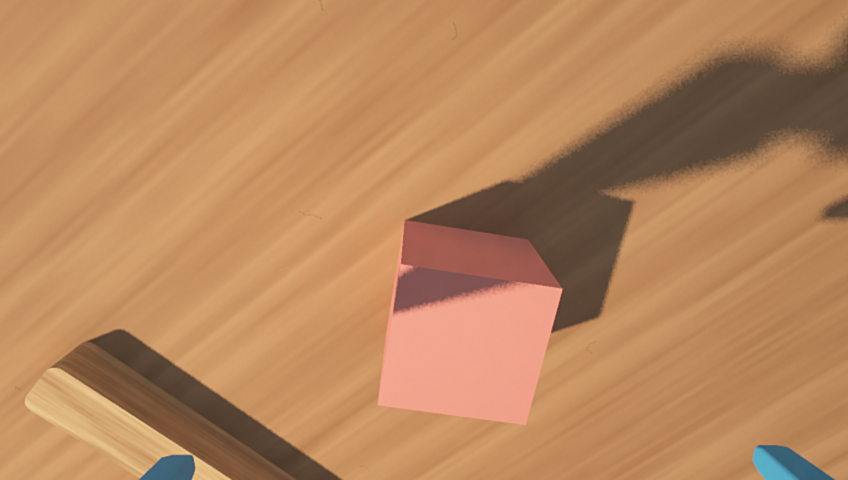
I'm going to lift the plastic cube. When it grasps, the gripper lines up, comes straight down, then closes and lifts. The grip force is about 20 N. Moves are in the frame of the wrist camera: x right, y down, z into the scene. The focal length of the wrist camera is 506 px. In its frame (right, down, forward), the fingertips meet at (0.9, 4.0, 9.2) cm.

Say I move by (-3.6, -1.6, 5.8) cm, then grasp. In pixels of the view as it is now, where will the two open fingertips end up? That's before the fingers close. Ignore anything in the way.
(161, 321) and (506, 317)

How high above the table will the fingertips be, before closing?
1.8 cm

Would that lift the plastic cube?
No
